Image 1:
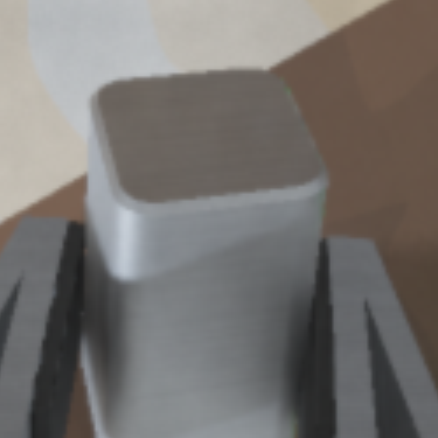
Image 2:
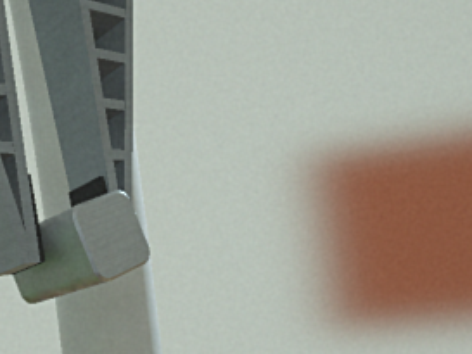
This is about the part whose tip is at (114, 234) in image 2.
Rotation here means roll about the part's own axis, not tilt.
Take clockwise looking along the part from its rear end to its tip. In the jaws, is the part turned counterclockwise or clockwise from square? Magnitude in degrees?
clockwise, 16°
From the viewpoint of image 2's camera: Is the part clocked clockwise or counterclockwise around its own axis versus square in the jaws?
counterclockwise
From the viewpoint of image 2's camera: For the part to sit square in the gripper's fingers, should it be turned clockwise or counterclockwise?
clockwise
